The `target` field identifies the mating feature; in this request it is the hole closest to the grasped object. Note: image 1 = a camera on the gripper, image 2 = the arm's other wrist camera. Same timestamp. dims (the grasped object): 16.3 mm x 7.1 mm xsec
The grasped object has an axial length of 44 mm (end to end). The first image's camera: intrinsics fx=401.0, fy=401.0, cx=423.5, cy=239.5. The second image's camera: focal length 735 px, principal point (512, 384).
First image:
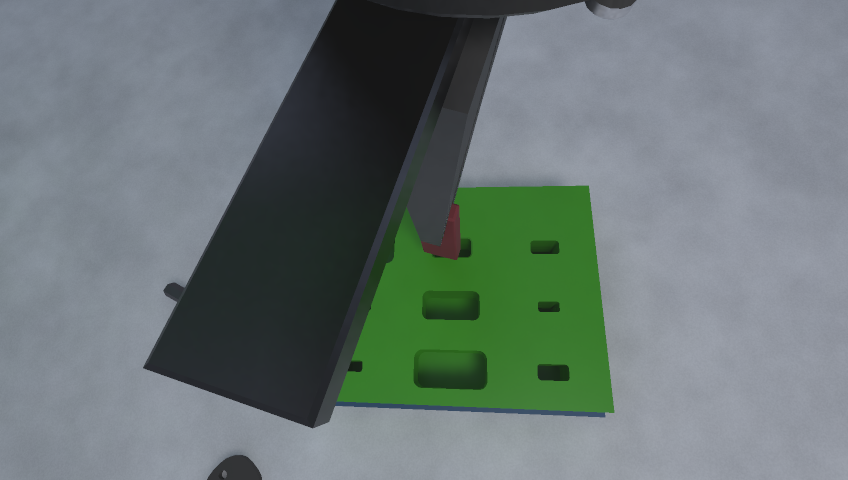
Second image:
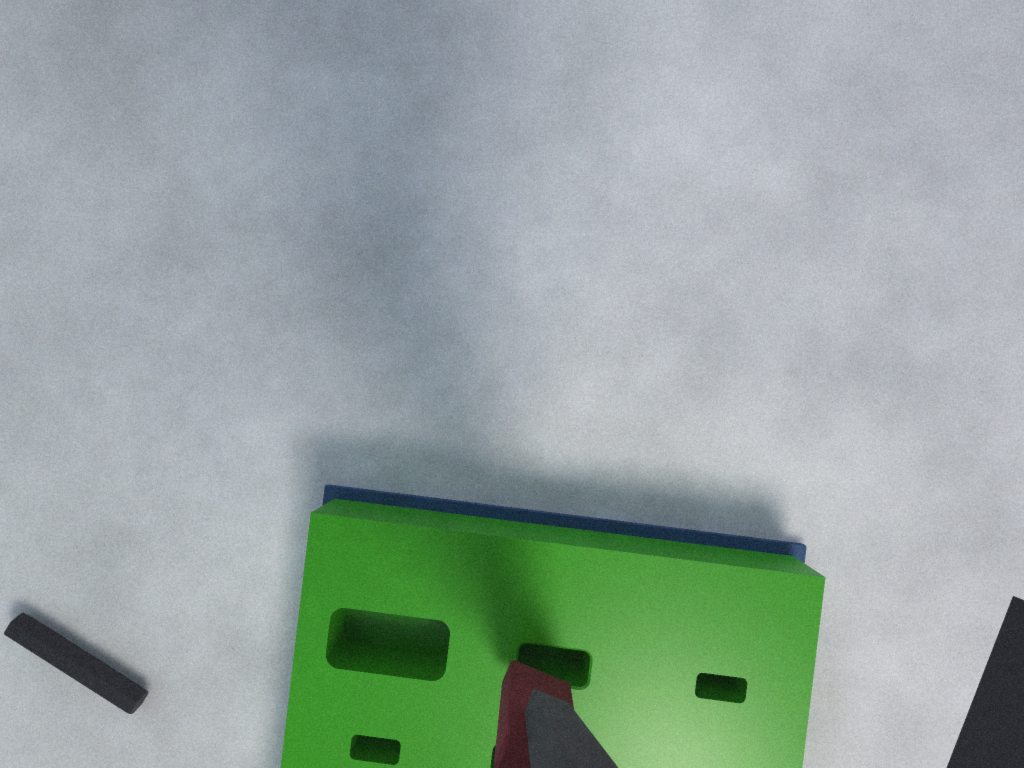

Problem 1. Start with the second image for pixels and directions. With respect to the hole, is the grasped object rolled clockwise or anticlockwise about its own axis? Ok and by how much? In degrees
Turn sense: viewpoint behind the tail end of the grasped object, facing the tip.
Clockwise, 15°
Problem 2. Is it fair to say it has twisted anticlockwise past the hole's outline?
No
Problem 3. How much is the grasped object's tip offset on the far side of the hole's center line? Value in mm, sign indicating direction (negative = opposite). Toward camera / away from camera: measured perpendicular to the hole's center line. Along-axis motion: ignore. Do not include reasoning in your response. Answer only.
2.2
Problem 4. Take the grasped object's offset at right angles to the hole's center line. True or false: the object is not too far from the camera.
False
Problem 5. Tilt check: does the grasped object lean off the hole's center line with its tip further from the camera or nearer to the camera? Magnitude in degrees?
Further, 2°
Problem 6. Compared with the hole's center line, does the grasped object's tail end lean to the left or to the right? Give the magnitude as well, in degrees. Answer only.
0°
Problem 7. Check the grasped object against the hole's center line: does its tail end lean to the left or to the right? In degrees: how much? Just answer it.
0°
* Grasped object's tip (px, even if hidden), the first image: (442, 249)
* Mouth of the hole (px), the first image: (451, 247)
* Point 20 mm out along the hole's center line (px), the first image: (449, 232)
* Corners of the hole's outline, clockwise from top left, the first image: (432, 238), (471, 238), (471, 256), (431, 256)
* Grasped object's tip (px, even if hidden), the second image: (536, 683)
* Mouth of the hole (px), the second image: (553, 666)
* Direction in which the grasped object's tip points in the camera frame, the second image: [0.02, 0.04, 1.00]
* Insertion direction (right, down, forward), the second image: [0.03, 0.00, 1.00]
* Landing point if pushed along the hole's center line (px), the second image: (536, 675)
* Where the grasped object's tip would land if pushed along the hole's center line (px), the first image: (442, 253)
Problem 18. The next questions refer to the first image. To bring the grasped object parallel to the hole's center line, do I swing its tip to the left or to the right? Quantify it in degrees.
0°
